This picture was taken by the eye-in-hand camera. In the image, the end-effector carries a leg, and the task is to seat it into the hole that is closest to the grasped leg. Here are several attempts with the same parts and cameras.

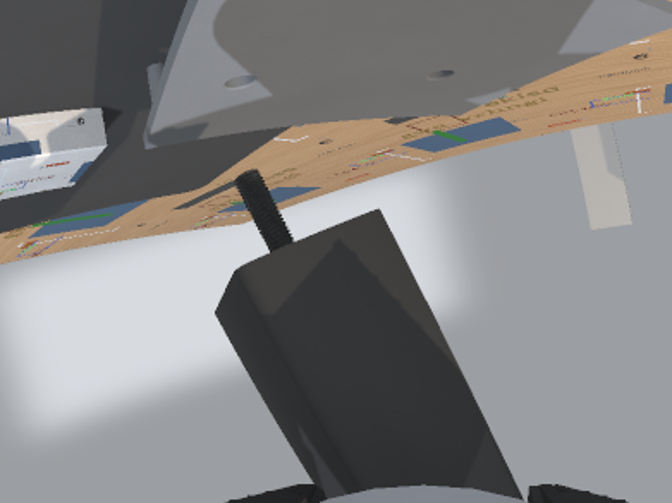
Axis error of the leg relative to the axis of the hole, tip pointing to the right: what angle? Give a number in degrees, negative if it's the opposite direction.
-13.7
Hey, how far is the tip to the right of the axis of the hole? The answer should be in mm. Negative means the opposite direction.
-2.7
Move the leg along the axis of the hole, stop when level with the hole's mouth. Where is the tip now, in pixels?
(228, 86)

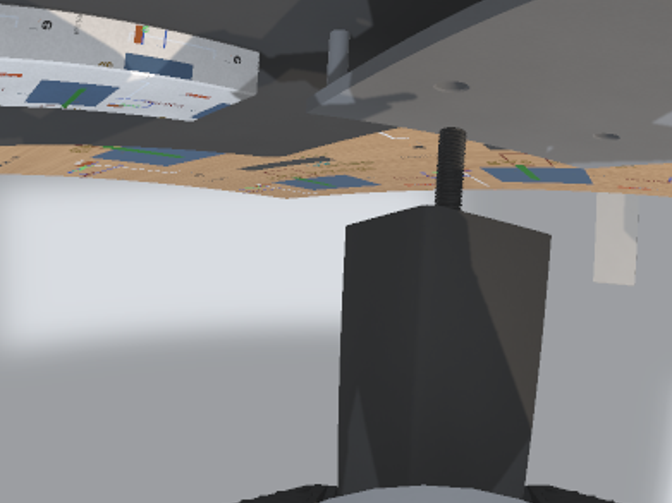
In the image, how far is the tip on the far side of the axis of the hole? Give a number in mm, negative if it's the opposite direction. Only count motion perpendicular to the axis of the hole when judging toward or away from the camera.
1.7
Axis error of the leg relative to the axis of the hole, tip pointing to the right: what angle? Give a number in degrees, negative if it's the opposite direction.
2.1
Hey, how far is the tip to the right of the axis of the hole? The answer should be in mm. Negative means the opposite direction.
0.6
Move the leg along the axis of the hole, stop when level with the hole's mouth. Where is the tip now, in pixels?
(454, 89)

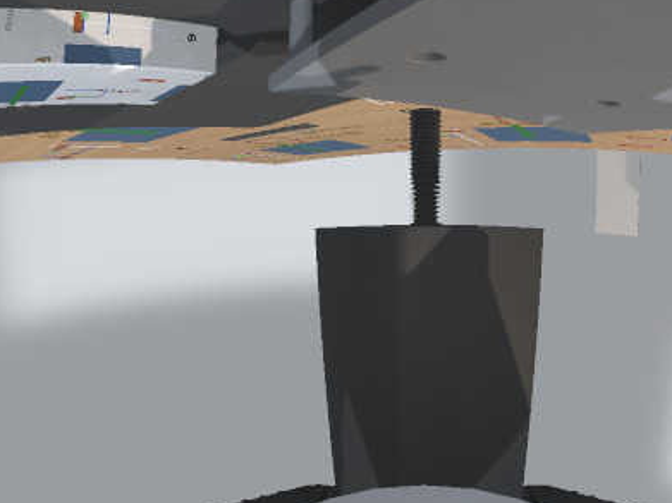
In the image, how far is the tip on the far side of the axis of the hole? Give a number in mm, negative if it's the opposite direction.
0.0
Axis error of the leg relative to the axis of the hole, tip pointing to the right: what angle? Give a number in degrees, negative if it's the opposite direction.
0.0
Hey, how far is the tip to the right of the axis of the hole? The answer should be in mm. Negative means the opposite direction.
0.0
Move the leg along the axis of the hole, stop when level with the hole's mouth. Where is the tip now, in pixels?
(425, 57)
